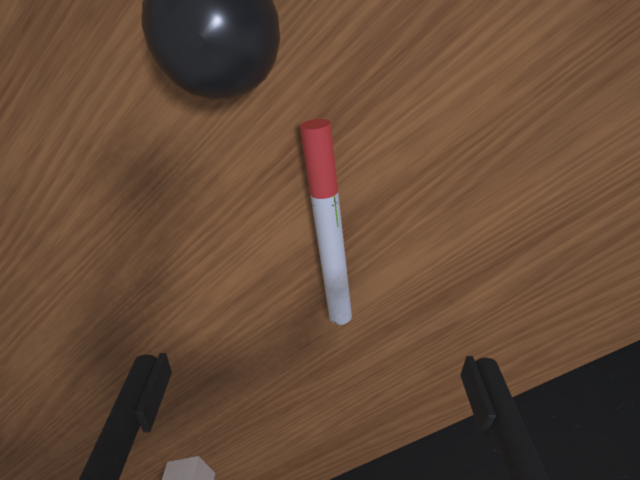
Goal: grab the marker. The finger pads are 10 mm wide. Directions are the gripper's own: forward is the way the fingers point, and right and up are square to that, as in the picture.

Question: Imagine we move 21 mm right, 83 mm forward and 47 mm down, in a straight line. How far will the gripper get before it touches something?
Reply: All the way

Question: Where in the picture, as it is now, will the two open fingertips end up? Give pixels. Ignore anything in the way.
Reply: (271, 295) and (439, 296)

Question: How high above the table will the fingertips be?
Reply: 50 mm
